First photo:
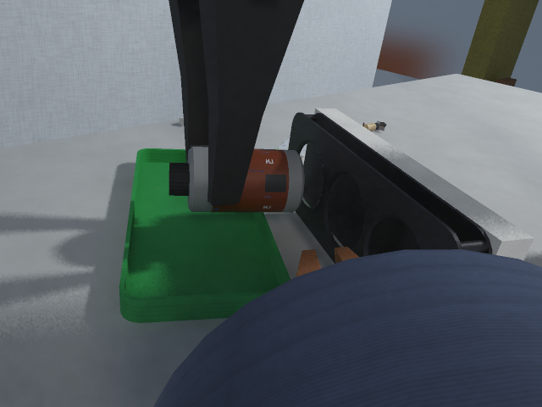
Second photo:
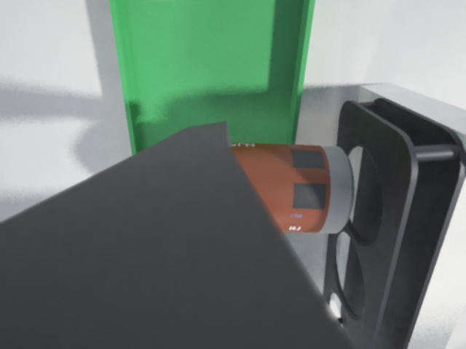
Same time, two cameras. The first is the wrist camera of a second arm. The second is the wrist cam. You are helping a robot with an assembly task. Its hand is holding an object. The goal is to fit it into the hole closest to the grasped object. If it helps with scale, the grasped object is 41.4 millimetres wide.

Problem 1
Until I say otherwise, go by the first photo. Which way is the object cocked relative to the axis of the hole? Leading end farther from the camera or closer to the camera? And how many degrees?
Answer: closer, 6°
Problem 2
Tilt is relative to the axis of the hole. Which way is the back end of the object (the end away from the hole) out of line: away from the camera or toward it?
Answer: Away from the camera
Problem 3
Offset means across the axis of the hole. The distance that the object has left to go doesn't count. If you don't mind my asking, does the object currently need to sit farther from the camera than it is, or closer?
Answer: closer
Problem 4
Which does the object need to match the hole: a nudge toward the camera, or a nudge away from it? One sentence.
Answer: It needs a nudge toward the camera.
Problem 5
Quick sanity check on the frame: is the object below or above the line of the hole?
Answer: Below
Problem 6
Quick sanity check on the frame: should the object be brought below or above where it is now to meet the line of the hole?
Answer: Above
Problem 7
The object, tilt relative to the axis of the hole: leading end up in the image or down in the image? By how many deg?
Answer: down, 3°
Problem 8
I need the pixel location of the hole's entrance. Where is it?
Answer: [307, 175]
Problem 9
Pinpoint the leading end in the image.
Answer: [295, 181]
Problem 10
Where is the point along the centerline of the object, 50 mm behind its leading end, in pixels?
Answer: [221, 180]
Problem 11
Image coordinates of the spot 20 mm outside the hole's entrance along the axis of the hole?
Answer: [279, 176]
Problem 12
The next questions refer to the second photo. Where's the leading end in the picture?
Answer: [337, 189]
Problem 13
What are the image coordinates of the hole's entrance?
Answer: [357, 193]
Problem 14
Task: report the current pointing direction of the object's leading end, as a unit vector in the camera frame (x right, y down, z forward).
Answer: [1.00, 0.04, 0.01]
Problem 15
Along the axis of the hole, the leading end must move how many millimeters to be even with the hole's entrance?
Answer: 8 mm
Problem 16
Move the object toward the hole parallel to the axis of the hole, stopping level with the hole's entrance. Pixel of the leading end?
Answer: [353, 188]
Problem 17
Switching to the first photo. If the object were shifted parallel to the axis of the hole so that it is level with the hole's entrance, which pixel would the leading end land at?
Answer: [306, 180]
